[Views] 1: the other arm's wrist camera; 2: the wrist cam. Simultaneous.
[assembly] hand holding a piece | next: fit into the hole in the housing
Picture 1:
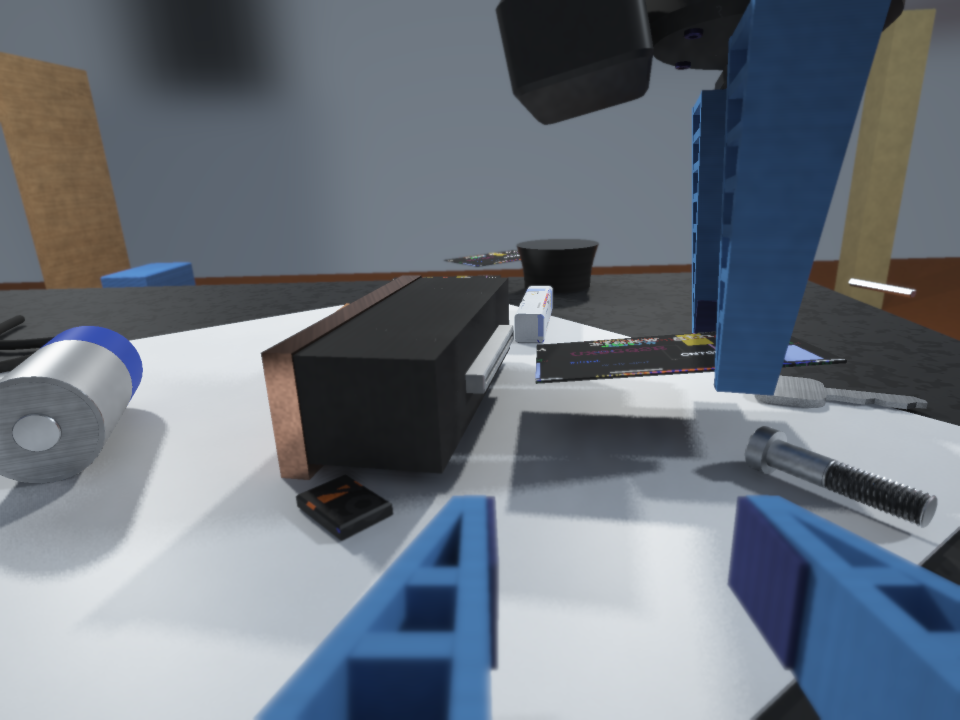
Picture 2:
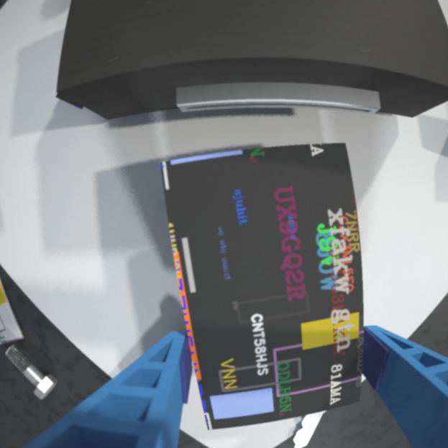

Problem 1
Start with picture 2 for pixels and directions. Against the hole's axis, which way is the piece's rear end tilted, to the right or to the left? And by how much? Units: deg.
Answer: right, 7.1°

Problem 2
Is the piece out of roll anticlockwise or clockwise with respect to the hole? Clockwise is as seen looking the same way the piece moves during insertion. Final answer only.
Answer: clockwise

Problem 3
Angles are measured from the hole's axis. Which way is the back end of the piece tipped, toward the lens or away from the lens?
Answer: Toward the lens
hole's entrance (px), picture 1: x=501, y=355
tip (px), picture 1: x=536, y=361
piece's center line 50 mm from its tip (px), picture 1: x=688, y=350
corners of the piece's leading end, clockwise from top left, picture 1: x=536, y=345, x=536, y=347, x=535, y=382, x=535, y=379
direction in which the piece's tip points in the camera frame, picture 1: [-0.99, 0.07, 0.12]
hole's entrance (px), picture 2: x=282, y=104
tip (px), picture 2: x=256, y=148
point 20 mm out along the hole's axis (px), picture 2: x=285, y=171
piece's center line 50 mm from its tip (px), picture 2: x=280, y=322
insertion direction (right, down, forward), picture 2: [-0.03, -0.98, -0.21]
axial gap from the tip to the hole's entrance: 13 mm
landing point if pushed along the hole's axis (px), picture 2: x=254, y=103
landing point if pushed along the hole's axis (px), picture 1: x=497, y=360

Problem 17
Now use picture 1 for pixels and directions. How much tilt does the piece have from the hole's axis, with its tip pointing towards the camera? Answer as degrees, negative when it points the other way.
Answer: 5.2

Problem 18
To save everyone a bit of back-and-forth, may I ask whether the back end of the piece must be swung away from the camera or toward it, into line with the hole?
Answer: Toward
